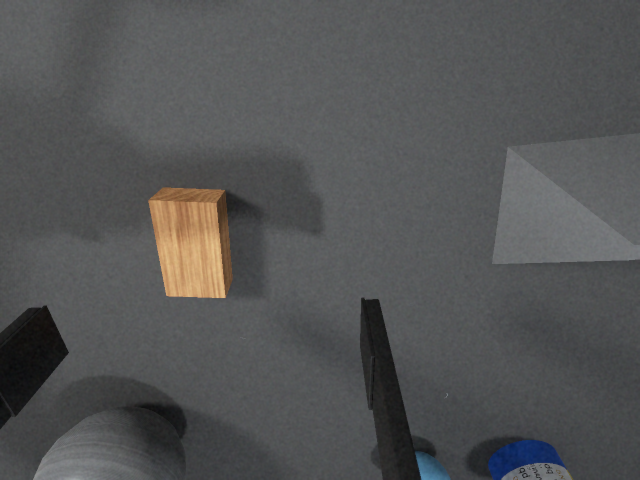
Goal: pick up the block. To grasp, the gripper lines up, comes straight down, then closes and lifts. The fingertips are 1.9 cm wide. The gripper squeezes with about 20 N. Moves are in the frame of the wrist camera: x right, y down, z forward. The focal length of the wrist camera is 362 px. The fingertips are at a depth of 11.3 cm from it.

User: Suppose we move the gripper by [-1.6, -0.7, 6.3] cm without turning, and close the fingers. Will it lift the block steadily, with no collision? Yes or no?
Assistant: Yes

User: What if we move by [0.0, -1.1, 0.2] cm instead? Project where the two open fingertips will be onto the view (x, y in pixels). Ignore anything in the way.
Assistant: [64, 292] and [359, 285]

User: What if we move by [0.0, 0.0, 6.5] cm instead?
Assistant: [153, 297] and [345, 292]

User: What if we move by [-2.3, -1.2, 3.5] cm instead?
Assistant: [63, 278] and [293, 272]

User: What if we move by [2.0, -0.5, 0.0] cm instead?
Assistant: [120, 315] and [423, 307]
